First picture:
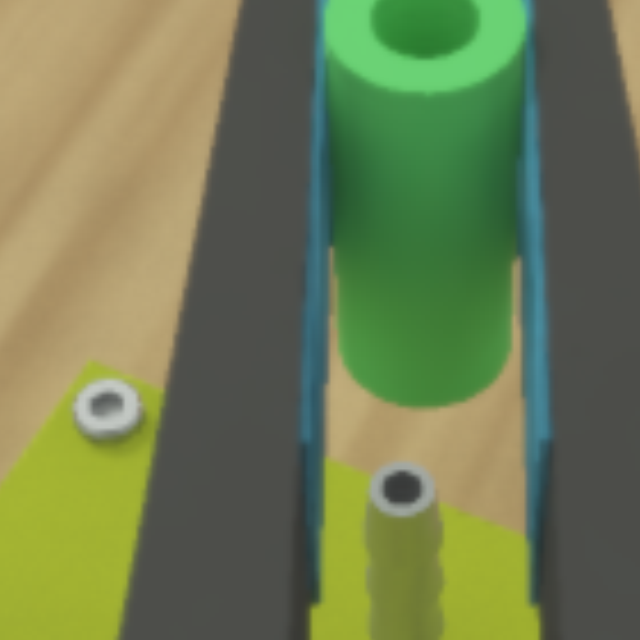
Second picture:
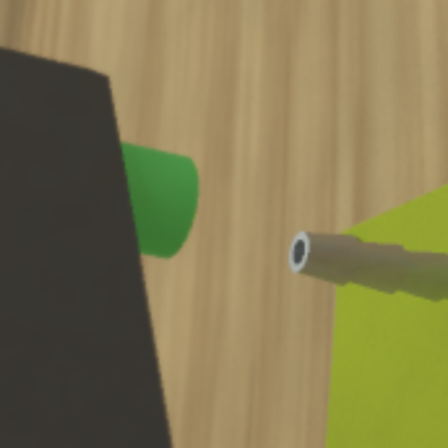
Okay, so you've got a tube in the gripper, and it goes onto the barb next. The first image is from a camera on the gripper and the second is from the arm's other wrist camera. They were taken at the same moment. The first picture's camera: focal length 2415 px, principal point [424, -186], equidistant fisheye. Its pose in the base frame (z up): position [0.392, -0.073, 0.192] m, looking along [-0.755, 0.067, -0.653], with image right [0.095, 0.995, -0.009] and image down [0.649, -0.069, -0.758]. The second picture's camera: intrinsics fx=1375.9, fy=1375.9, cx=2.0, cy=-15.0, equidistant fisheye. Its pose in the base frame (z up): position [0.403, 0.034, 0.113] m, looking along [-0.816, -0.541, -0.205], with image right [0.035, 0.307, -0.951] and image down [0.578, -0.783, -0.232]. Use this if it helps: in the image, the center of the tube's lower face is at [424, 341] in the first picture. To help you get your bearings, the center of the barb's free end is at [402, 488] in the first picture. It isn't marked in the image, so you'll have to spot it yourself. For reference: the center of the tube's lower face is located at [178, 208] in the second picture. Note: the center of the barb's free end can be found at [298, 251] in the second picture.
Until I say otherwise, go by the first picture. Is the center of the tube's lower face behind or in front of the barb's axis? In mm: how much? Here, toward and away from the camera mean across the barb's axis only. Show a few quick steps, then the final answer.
The first picture: leading end at [424, 341], barb at [402, 488]
The second picture: leading end at [178, 208], barb at [298, 251]
Let g be the gap along the axis, d the offset away from the first picture's camera, and s the offset to the right in the first picture
s ≈ 1.9 mm
In the first picture it looks 10.4 mm out along the axis: 0.55 g + 0.84 d - 0.01 s = 10.4
In the second picture it looks 14.7 mm out along the axis: 0.9 g + 0.3 d - 0.32 s = 14.7
Solving: g = 16.5 mm, d = 1.6 mm
Final answer: behind, 1.6 mm
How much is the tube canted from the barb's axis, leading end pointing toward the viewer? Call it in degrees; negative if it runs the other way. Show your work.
If it were straight, the tube would be seen about 37° from end-on
It's seen about 37° from end-on
Its back end leans 37 - 37 = 0°
Final answer: 0
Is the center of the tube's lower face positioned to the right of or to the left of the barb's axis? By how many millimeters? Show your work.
Leading end at [424, 341], barb at [402, 488]
Gap along the axis ≈ 16.6 mm
Pushed straight on, it lands at [426, 471]
Its miss has a component of 25.1 px to the right
Scale that way ≈ 13.3 px/mm
Offset = 25.1 / 13.3 = 1.9 mm
Final answer: right, 1.9 mm
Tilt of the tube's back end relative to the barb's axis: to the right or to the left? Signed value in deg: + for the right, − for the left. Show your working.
Leading end at [424, 341]
30 mm back along its center line: [424, 45]
If it were straight, that would be at [420, 47]
The difference has a component of 4.2 px to the right
At about 16.36 px/mm, that's 4.2 / 16.36 = 0.3 mm
Its back end leans asin(0.3 / 30) = 1° that way, so its leading end points to the left
Final answer: +1
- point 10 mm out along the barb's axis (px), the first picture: [399, 413]
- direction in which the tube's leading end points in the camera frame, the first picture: [0.00, 0.76, 0.65]
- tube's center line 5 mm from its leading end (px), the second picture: [138, 199]
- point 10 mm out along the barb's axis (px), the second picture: [224, 237]
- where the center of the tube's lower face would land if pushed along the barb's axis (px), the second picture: [303, 232]
